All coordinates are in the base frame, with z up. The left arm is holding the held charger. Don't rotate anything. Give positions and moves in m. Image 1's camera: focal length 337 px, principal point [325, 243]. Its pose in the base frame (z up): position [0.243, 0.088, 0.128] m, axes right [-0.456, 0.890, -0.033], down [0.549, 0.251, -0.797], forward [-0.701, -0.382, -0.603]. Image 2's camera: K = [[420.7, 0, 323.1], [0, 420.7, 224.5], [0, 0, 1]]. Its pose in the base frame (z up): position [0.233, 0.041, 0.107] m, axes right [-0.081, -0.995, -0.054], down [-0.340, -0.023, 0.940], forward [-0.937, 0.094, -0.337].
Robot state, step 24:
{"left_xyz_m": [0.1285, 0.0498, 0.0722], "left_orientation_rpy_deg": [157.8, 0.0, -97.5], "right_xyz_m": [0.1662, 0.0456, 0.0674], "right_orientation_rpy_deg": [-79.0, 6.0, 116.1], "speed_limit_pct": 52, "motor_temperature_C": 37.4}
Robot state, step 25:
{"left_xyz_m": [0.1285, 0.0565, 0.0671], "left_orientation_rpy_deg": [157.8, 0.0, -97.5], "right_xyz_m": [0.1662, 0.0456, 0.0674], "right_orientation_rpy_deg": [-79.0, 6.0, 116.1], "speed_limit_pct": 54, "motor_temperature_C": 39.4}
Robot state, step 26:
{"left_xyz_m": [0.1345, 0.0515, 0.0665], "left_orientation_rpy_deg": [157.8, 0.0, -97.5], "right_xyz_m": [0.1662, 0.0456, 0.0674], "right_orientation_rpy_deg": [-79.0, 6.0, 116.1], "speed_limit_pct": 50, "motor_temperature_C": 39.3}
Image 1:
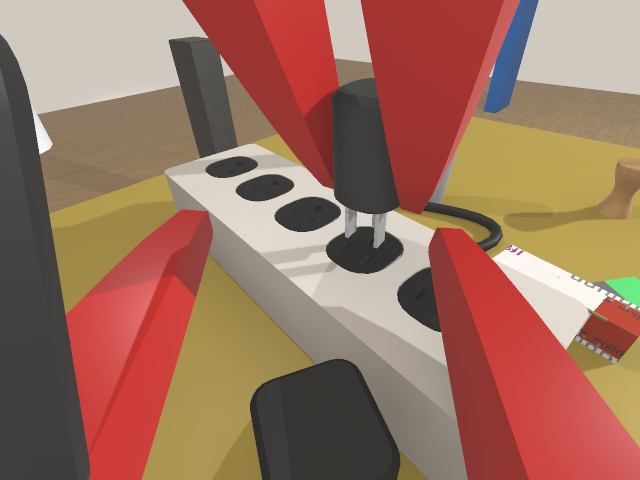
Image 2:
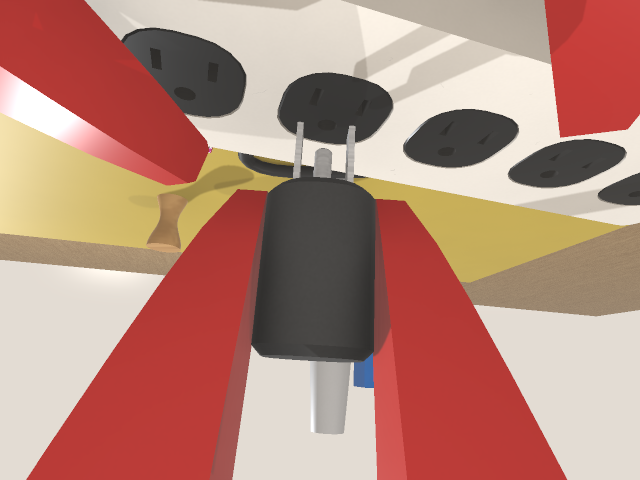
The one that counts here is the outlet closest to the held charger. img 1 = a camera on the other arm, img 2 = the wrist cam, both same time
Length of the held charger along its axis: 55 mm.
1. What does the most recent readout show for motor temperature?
39.3 C
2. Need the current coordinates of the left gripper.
[0.1345, 0.0515, 0.0665]
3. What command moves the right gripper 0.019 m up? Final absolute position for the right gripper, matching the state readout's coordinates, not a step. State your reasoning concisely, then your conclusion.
Now at [0.1662, 0.0456, 0.0674]
Move by [0.0000, 0.0000, 0.0190]
x: 0.1662 + 0.0000 = 0.1662
y: 0.0456 + 0.0000 = 0.0456
z: 0.0674 + 0.0190 = 0.0864
=> [0.1662, 0.0456, 0.0864]
